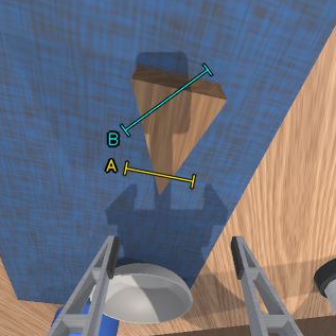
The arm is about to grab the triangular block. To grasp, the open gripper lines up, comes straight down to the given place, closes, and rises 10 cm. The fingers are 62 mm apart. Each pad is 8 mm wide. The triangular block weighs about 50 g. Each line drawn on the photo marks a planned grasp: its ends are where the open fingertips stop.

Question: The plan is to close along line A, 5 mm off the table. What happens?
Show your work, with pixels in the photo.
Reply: Open fingertips: [125, 168] and [193, 181]
Way in: clear.
The fingers overlap it by 29 mm from their tips.
Width at the pads: 2 mm
Once gripped, the pads press on it about 20° from head-on.
Weight: about 50 g
Center of mass: [172, 122], 52 mm horizontally from the middle of where it's gripped
The pads can hold that.
Answer: It's held firmly, and lifts cleanly.
